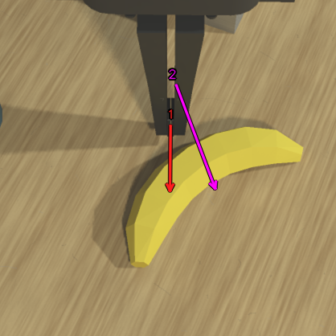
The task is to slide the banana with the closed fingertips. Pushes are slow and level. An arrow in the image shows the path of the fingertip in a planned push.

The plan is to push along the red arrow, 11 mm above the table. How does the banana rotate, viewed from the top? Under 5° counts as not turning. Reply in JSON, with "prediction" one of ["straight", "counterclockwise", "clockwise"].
{"prediction": "counterclockwise"}

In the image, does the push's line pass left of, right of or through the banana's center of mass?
Left of it

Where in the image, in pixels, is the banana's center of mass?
[201, 175]

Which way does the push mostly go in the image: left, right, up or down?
down

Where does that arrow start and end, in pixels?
From [170, 125] to [170, 190]
